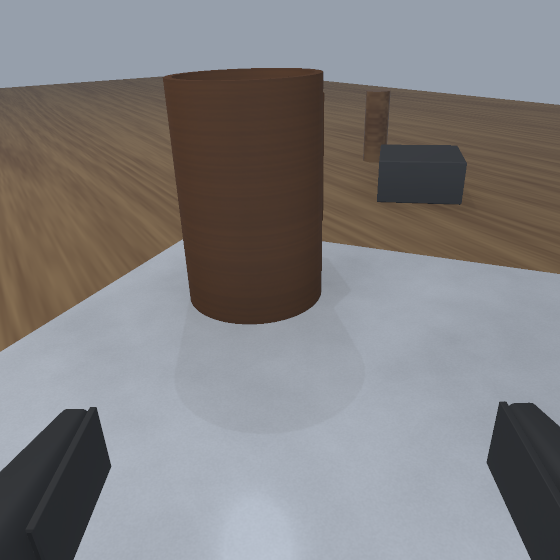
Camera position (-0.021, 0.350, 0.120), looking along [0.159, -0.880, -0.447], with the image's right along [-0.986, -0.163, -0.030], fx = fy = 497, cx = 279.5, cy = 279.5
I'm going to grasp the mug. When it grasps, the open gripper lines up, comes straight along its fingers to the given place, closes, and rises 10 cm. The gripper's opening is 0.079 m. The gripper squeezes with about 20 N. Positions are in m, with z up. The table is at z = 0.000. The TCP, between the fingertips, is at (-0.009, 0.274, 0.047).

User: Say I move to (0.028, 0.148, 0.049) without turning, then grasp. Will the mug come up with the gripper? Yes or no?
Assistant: No

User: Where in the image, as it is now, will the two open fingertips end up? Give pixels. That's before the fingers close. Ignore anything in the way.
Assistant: (160, 216) and (341, 212)

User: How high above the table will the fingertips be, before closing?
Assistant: 0.049 m

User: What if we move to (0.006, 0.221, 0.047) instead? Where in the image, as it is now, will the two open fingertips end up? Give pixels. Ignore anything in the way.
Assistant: (140, 305) and (400, 300)

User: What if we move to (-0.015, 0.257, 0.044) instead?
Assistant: (162, 396) and (498, 392)
